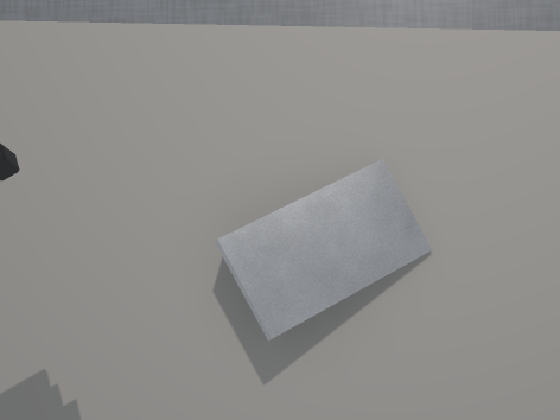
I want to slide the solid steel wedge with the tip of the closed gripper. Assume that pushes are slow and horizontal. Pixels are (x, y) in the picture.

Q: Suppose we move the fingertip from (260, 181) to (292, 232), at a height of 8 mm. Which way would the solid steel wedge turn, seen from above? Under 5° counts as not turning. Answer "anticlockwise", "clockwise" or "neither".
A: neither
